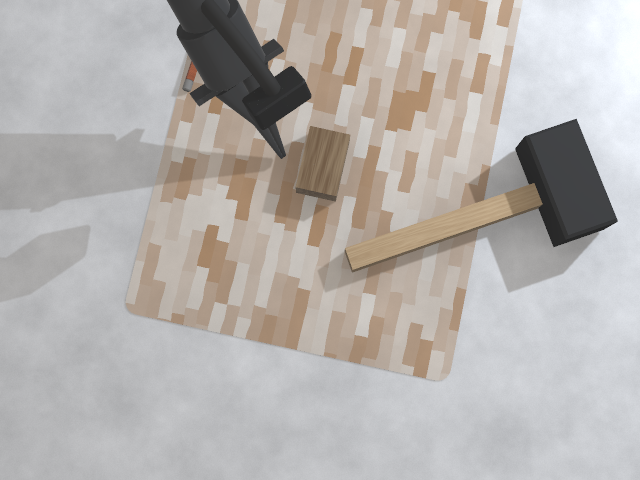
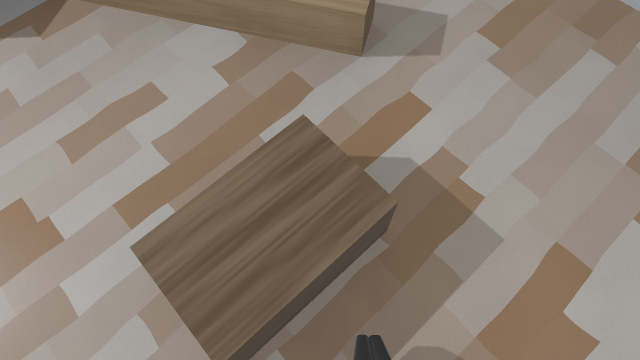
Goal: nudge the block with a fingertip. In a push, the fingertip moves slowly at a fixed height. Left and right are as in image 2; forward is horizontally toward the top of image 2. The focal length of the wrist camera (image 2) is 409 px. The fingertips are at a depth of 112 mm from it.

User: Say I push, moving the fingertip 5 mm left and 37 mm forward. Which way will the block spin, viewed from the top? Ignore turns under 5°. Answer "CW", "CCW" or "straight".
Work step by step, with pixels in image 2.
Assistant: The push goes from (368, 347) to (346, 221).
In image 2, it goes mostly up.
The center of mass is at (272, 238).
The push's line passes right of the center of mass.
Pushing up, right of the center of mass, turns it counterclockwise.
Answer: CCW
